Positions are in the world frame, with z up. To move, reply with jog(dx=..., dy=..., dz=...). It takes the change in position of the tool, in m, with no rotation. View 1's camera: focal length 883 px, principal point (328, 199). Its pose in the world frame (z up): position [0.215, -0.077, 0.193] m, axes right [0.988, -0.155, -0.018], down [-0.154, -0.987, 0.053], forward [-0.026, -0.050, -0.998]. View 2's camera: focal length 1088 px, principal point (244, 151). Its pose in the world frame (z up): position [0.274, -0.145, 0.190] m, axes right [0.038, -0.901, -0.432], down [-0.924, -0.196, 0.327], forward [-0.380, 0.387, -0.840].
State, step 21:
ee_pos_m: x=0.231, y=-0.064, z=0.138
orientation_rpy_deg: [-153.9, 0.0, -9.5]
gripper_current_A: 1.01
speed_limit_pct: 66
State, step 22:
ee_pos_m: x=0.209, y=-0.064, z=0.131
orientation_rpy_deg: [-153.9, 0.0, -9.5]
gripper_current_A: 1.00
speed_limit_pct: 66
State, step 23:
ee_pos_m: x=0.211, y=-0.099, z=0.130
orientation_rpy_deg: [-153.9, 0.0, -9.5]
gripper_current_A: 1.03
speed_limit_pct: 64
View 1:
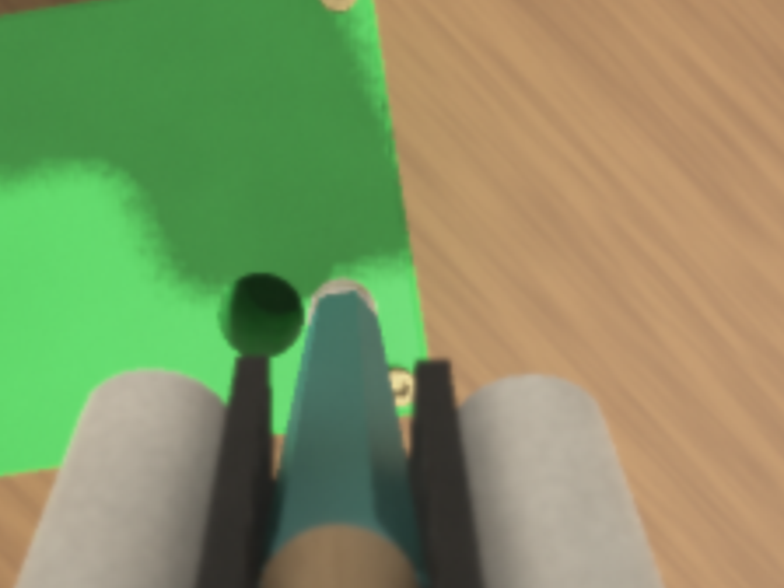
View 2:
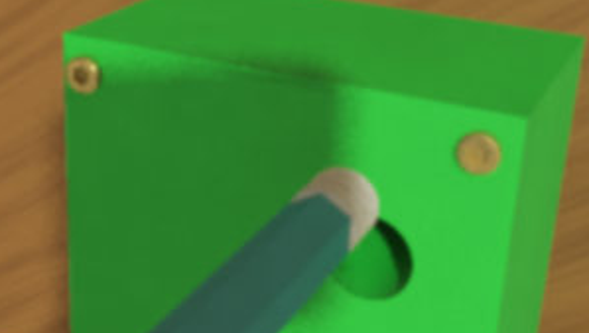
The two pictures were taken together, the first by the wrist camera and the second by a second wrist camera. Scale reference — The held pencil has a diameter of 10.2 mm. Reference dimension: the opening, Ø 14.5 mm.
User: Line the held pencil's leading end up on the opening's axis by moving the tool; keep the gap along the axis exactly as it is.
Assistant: jog(dx=-0.014, dy=-0.001, dz=0.000)
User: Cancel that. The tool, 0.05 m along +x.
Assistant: jog(dx=0.050, dy=0.000, dz=0.000)
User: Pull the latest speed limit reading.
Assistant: 64%
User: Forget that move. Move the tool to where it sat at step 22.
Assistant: jog(dx=-0.002, dy=0.035, dz=0.001)
